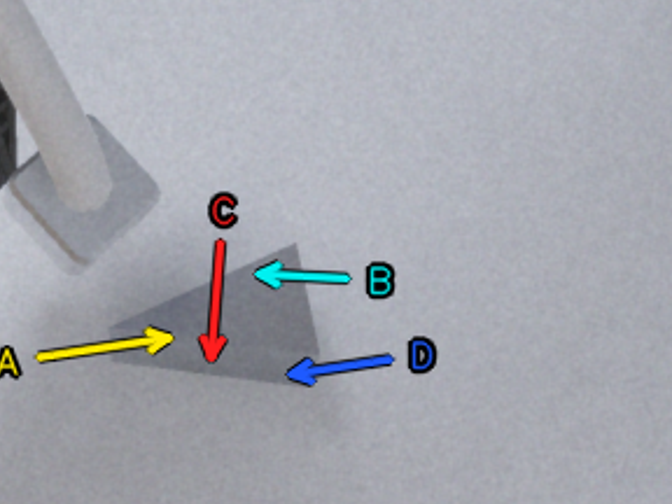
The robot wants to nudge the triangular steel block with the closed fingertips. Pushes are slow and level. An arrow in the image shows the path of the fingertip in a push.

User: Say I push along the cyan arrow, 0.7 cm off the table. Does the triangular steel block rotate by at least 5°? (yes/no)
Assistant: yes
